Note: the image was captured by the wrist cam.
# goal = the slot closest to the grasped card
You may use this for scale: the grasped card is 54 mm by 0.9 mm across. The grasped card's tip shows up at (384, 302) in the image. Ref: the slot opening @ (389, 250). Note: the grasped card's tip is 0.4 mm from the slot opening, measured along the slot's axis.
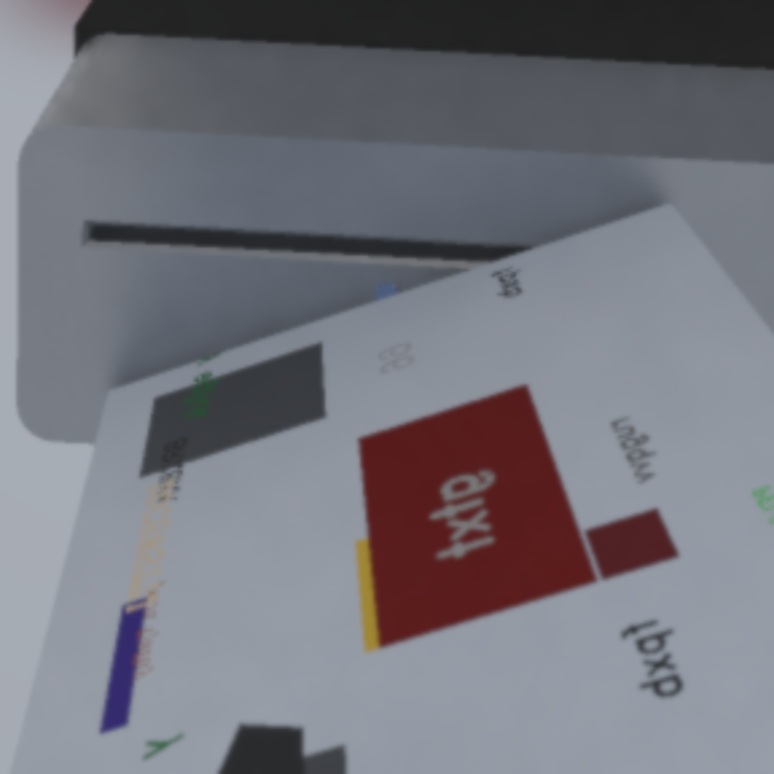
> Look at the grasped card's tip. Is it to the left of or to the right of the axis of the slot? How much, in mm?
1.2 mm left
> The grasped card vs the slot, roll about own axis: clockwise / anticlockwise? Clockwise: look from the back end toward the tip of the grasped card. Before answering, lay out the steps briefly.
Across its tip, its midline runs from (124, 389) to (656, 211)
Matched to the slot, that would run from (104, 287) to (665, 317)
So it's rolled about 23° anticlockwise
Answer: anticlockwise
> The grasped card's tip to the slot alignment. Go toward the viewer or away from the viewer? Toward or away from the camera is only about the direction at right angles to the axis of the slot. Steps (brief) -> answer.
Tip at (384, 302), slot at (389, 250)
Gap along the axis ≈ 0.4 mm
Pushed straight in, it lands at (384, 300)
Its miss has a component of 48.3 px away from the viewer
Scale that way ≈ 10.22 px/mm
Offset = 48.3 / 10.22 = 4.7 mm
Answer: toward
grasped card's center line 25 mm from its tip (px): (407, 437)
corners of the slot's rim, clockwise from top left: (95, 226), (684, 258), (682, 275), (95, 243)
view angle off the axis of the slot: 22 deg
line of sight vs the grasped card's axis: 24 deg
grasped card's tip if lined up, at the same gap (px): (389, 252)
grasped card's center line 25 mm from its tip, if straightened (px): (407, 437)
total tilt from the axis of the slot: 0 deg
